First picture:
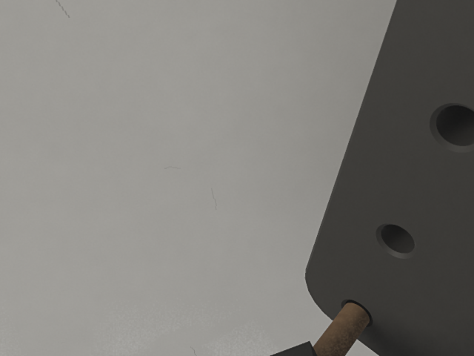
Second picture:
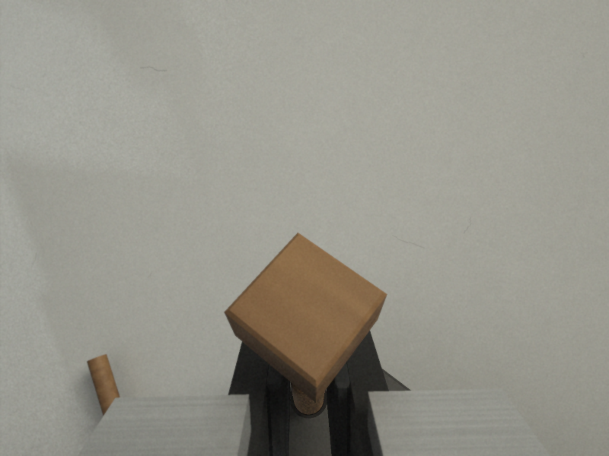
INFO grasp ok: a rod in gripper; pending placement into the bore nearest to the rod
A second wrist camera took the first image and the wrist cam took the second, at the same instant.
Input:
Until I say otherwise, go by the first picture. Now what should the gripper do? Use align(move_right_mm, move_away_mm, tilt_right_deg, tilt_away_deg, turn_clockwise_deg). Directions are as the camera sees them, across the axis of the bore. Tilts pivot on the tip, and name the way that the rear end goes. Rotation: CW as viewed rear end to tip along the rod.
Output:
align(-0.1, 0.1, 0, 0, 0)
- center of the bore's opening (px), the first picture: (356, 313)
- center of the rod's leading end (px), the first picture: (356, 313)
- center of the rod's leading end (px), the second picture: (308, 398)
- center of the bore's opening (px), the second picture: (308, 398)
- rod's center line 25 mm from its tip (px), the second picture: (308, 373)
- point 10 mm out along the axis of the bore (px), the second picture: (308, 389)
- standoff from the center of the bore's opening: 0 mm
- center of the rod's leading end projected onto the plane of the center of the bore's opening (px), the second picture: (308, 398)
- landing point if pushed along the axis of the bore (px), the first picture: (357, 313)
